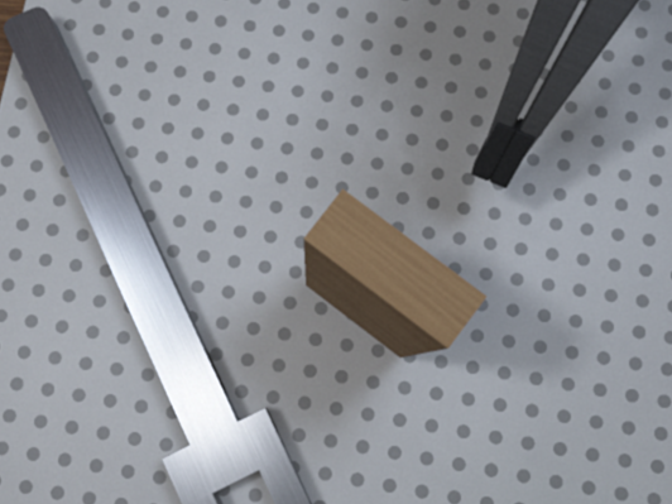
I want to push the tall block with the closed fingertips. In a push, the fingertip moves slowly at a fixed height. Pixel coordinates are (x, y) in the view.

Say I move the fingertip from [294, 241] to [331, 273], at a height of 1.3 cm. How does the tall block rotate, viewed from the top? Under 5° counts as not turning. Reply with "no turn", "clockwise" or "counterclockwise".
no turn
